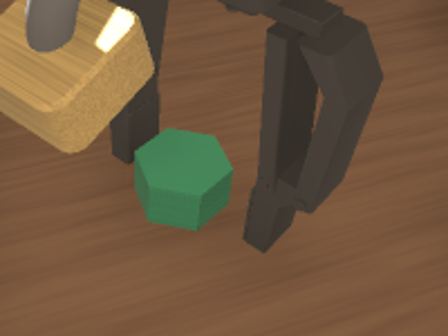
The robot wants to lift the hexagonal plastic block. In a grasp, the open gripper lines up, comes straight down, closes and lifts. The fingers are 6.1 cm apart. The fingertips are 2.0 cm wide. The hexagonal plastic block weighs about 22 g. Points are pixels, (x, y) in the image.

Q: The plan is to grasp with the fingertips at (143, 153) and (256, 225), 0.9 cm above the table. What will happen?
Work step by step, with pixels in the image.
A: Way in: clear.
The fingers overlap it by 1.2 cm from their tips.
Width at the pads: 3.6 cm
Once gripped, the pads press on it head-on.
Weight: about 22 g
Center of mass: (181, 177), 0.1 cm horizontally from the middle of where it's gripped
The pads can hold that.
Answer: It's held firmly, and lifts cleanly.
